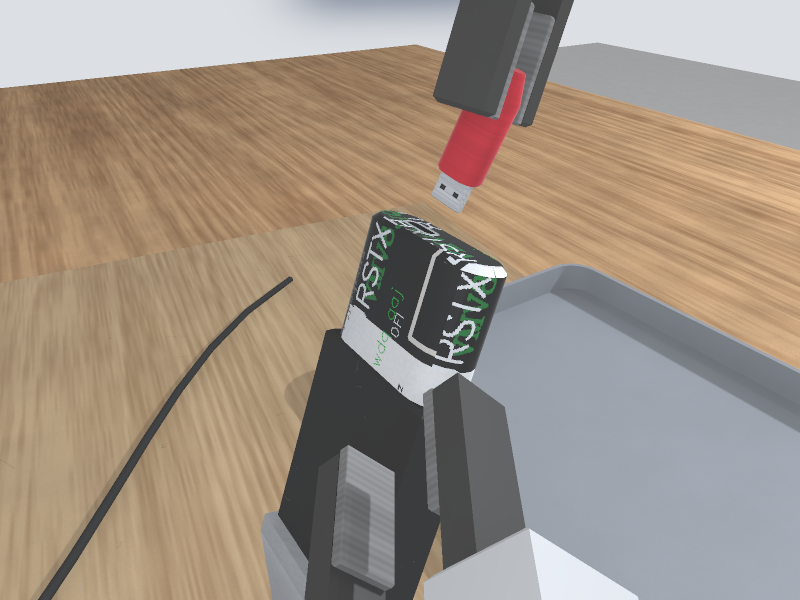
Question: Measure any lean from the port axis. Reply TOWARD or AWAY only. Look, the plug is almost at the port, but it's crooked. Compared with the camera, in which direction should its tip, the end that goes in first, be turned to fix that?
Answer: TOWARD

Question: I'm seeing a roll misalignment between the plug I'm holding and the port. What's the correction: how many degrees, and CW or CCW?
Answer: 19.8° CW

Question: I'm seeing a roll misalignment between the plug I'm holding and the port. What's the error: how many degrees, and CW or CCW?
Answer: 19.8° CCW

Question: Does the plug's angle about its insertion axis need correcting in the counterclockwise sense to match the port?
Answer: No.

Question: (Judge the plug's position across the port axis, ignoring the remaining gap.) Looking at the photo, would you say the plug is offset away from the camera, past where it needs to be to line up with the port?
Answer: No

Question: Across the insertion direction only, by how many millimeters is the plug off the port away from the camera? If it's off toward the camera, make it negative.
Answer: -2.4 mm

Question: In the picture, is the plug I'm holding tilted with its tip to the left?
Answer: Yes

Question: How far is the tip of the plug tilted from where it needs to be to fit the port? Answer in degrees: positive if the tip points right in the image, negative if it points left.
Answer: -7.8°

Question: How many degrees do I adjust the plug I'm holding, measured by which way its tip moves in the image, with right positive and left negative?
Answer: 7.8°

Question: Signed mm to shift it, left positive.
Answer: 3.8 mm

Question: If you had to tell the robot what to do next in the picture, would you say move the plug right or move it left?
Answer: I'd say move it left.
